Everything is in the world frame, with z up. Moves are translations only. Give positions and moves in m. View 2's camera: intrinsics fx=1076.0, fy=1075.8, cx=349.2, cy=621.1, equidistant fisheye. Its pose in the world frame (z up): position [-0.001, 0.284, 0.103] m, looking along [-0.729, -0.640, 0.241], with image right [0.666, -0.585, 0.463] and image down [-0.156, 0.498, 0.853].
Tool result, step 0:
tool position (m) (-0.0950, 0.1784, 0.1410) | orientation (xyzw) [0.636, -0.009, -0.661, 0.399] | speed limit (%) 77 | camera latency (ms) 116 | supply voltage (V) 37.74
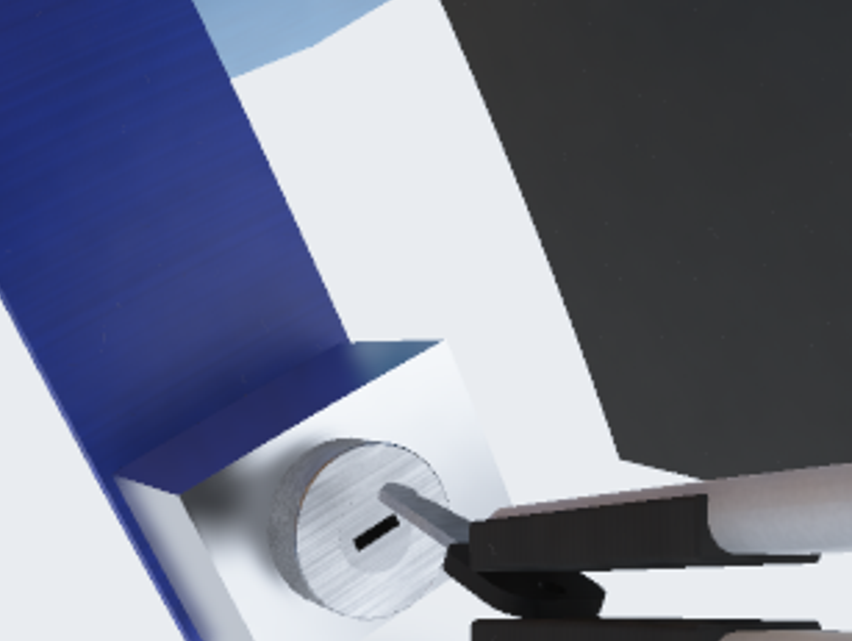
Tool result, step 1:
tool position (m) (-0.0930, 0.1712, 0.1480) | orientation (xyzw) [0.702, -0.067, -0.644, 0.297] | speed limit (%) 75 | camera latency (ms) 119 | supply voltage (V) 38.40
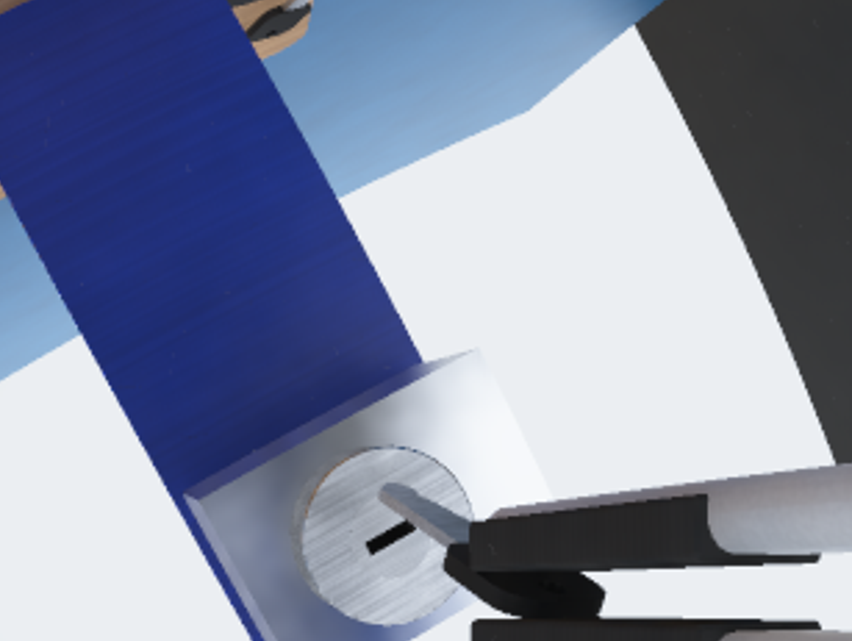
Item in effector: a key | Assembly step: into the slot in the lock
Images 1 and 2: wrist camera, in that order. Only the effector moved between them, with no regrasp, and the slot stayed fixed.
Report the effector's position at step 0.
(-0.0950, 0.1784, 0.1410)
